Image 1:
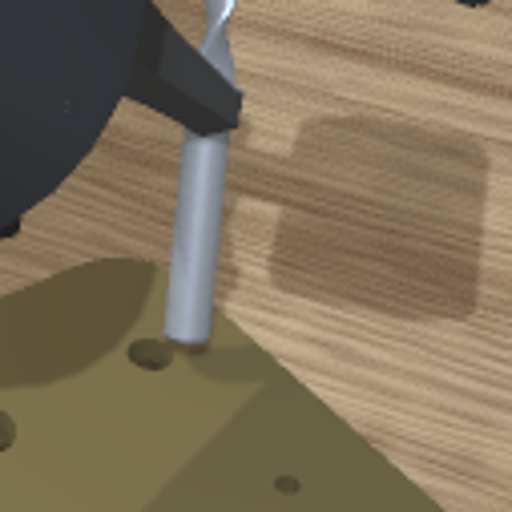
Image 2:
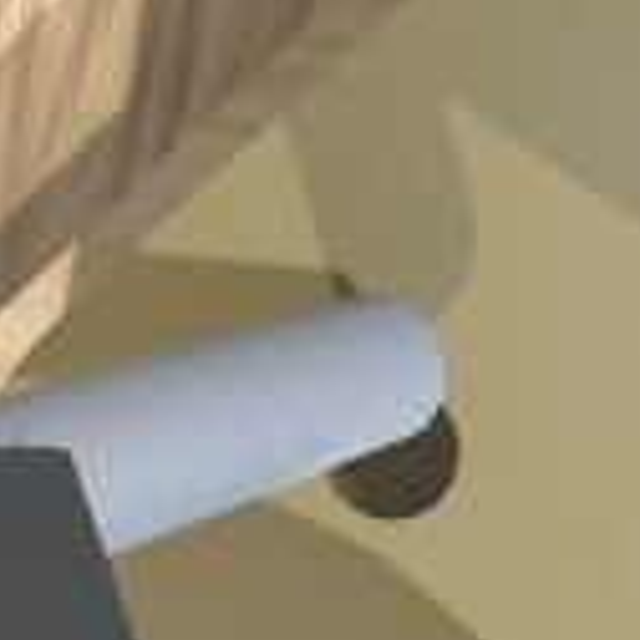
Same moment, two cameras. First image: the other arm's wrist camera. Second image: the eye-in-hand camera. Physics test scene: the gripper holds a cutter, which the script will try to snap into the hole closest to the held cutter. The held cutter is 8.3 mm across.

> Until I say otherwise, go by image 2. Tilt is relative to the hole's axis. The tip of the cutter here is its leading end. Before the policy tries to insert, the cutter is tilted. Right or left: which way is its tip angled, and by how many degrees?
Right, 28 degrees
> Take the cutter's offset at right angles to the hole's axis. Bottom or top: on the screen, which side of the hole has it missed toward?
top
